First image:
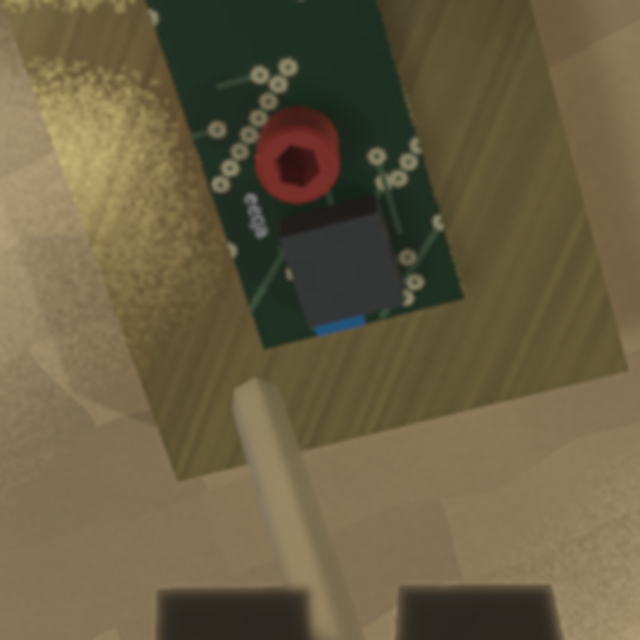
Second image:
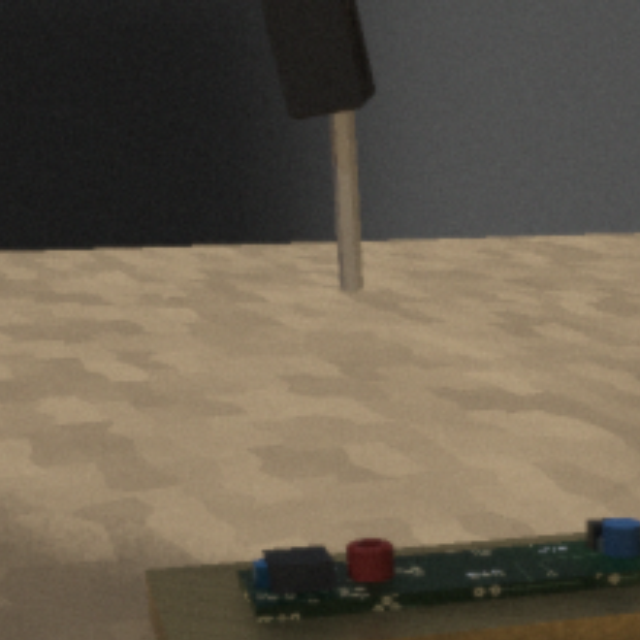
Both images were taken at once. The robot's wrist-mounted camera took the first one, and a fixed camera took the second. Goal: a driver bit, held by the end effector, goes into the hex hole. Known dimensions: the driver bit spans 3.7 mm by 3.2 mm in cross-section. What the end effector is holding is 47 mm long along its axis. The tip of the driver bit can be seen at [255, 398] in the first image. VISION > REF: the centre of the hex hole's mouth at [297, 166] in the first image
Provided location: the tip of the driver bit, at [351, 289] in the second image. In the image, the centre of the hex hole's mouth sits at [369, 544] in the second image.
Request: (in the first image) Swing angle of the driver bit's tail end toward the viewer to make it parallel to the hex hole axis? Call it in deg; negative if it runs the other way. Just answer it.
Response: -1

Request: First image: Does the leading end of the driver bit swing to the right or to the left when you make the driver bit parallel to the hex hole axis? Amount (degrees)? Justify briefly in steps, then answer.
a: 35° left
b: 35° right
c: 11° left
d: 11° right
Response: Leading end at [255, 398]
20 mm back along its center line: [306, 558]
If it were straight, that would be at [245, 564]
The difference has a component of 60.7 px to the right
At about 16.3 px/mm, that's 60.7 / 16.3 = 3.7 mm
Its tail end leans asin(3.7 / 20) = 11° that way, so its leading end points to the left
=> d

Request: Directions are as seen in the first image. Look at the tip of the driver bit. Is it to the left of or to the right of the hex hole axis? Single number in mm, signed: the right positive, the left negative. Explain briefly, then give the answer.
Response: Leading end at [255, 398], hex hole at [297, 166]
Gap along the axis ≈ 40.7 mm
Pushed straight in, it lands at [269, 176]
Its miss has a component of 27.5 px to the left
Scale that way ≈ 10.74 px/mm
Offset = 27.5 / 10.74 = 2.6 mm
=> -2.6

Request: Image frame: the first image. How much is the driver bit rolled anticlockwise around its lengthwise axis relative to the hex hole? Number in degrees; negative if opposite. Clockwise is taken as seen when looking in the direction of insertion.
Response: -17

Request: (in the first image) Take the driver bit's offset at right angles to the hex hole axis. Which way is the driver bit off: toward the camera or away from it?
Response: Away from the camera, 1.2 mm.
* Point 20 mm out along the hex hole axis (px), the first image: [294, 260]
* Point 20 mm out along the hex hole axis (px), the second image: [363, 423]
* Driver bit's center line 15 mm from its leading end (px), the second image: [346, 193]
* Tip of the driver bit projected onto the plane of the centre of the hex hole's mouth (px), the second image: [364, 539]
